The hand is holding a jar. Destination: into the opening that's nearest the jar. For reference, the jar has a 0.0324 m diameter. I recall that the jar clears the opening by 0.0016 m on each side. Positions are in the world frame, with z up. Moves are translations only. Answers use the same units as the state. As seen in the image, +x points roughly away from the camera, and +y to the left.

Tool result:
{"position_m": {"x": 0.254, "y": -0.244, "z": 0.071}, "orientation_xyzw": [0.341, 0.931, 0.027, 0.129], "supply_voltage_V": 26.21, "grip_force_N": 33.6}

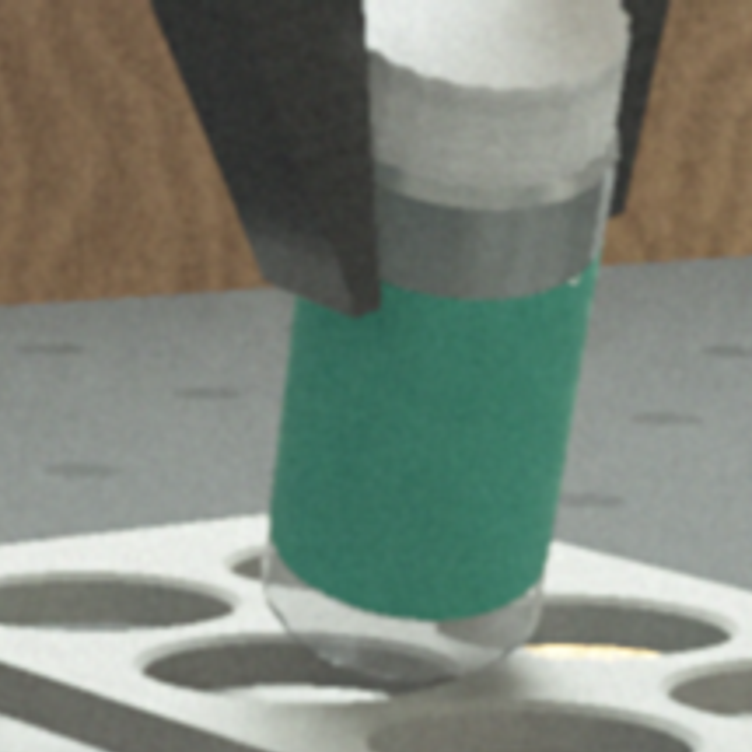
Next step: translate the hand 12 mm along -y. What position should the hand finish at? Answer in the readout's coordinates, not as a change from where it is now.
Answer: {"x": 0.254, "y": -0.256, "z": 0.071}
